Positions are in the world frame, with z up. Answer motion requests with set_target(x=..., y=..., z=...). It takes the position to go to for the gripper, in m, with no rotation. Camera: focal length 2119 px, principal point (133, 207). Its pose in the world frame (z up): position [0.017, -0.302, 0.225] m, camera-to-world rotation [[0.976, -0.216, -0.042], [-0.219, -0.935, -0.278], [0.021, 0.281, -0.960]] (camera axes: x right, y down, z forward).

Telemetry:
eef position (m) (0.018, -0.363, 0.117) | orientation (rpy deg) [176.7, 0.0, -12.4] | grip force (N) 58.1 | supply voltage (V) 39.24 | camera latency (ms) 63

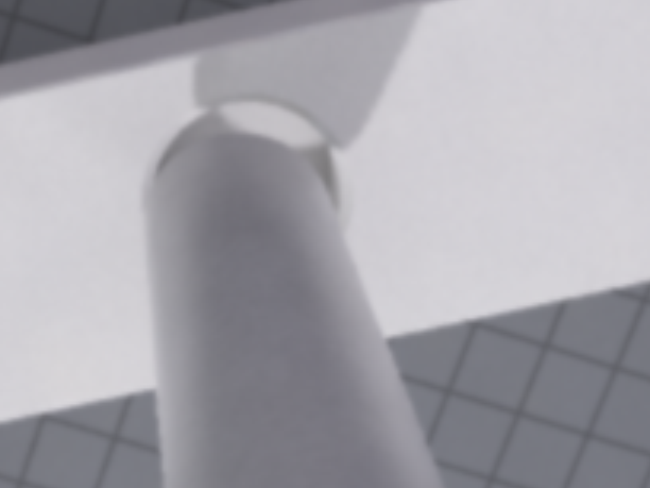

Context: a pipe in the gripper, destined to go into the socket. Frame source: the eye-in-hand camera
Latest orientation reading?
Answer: [176.7, 0.0, -12.4]
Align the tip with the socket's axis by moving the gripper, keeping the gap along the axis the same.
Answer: set_target(x=0.020, y=-0.363, z=0.117)
